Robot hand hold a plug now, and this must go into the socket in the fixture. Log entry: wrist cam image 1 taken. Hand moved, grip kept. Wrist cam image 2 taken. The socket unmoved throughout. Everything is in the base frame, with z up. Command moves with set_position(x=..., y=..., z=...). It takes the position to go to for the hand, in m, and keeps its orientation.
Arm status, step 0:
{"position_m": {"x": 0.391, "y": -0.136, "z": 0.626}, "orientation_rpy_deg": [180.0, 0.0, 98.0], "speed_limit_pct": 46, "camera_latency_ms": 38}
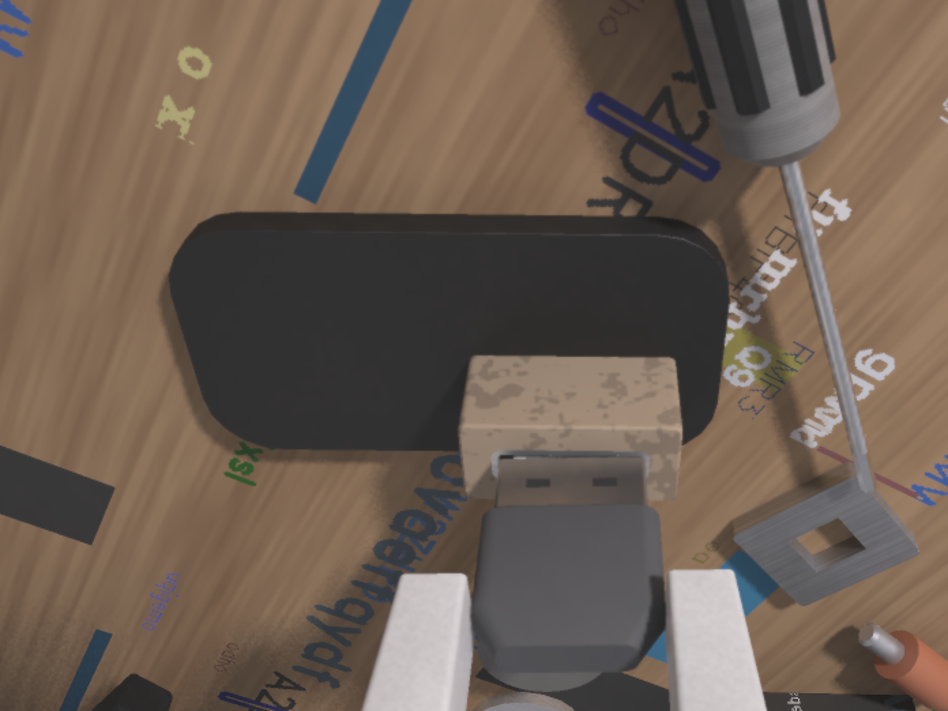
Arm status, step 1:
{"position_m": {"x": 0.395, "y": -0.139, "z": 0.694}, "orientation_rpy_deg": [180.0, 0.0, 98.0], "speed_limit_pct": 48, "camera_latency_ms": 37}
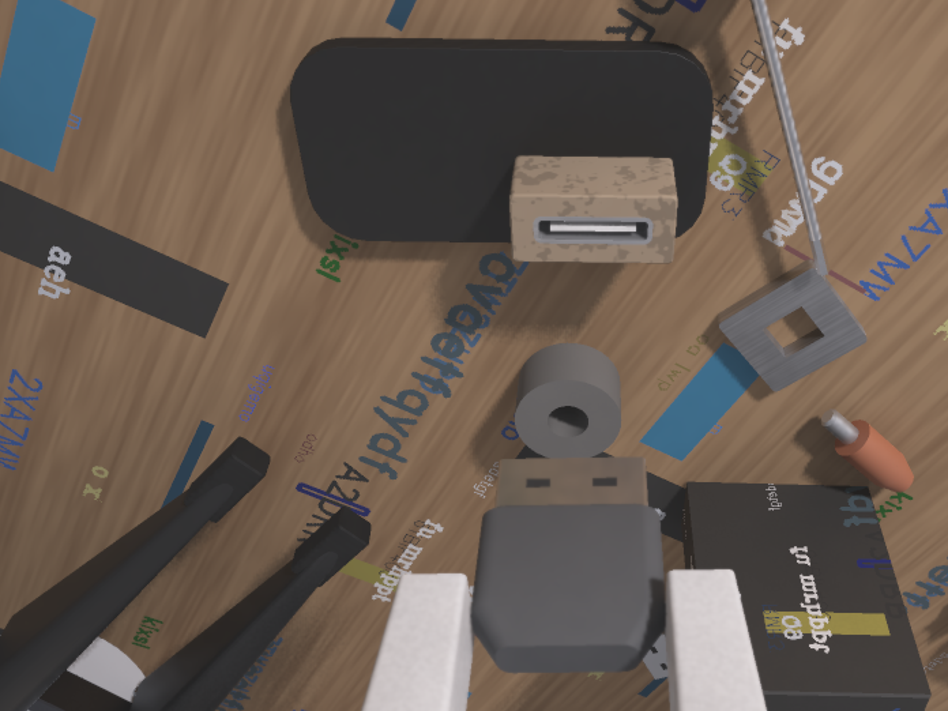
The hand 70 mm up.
set_position(x=0.395, y=-0.139, z=0.764)
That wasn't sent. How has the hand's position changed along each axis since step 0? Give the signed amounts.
{"x": 0.004, "y": -0.003, "z": 0.068}
